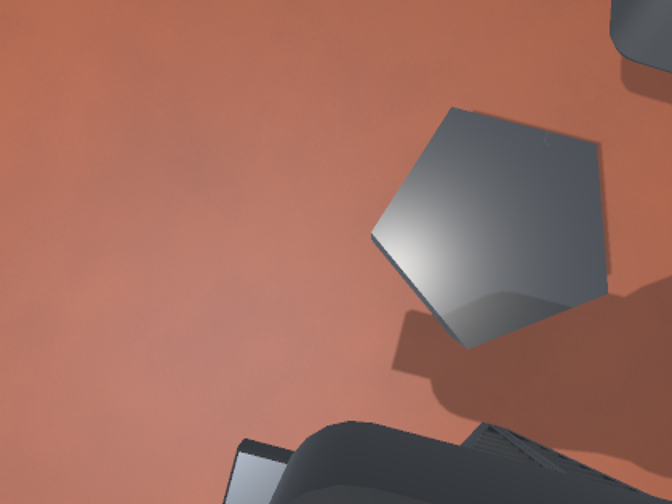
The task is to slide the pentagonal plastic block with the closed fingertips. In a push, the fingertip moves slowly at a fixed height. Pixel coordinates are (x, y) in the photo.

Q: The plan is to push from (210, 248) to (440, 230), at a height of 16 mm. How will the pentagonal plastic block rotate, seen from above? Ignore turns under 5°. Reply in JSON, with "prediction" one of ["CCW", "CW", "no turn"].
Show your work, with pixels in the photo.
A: In the photo, it goes mostly right.
The center of mass is at (487, 229).
The push's line passes through the center of mass.
Pushing right, through the center of mass, slides it with almost no turn.
Answer: {"prediction": "no turn"}
